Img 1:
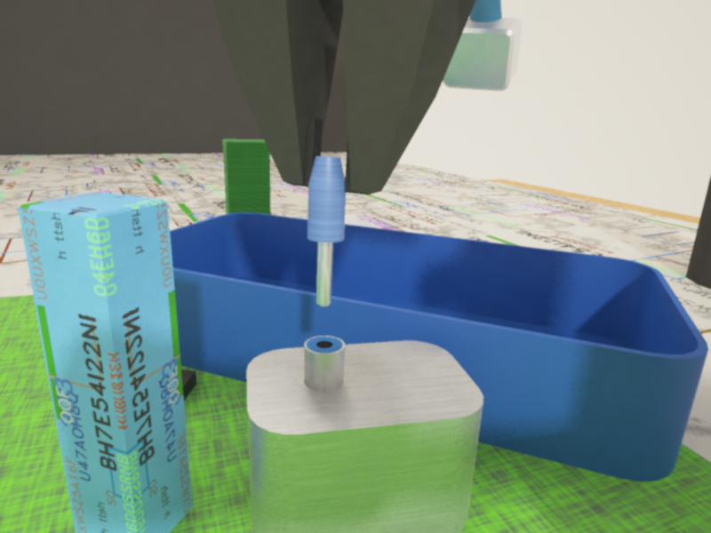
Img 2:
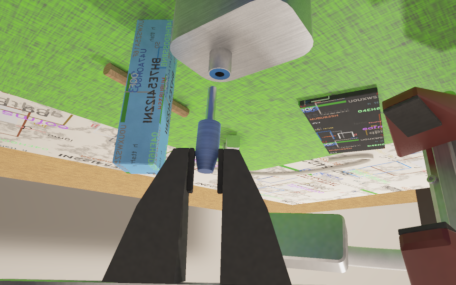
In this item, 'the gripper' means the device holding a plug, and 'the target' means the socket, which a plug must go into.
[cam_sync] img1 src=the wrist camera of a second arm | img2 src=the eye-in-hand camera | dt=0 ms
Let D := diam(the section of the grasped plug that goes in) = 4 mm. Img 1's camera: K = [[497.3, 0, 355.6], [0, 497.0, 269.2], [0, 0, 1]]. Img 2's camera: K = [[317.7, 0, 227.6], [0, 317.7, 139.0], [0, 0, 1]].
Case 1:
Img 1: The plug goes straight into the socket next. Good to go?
Not yet. Swing the plug's back end 3.3 degrees to the near side, pivoting on its tip. Shift the plug 4.6 mm to the near side. Then guide it straight in.
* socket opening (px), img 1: (324, 344)
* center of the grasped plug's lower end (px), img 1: (323, 304)
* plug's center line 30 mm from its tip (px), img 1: (327, 191)
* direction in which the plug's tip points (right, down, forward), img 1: [-0.05, 0.97, 0.26]
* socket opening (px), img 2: (219, 74)
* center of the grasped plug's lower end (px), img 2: (212, 87)
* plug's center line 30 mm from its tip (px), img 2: (207, 151)
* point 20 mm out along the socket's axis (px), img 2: (217, 113)
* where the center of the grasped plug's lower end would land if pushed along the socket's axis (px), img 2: (214, 69)
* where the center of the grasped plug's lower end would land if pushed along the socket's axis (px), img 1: (323, 336)
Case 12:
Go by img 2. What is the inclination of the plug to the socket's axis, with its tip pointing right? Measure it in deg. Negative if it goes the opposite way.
1.1
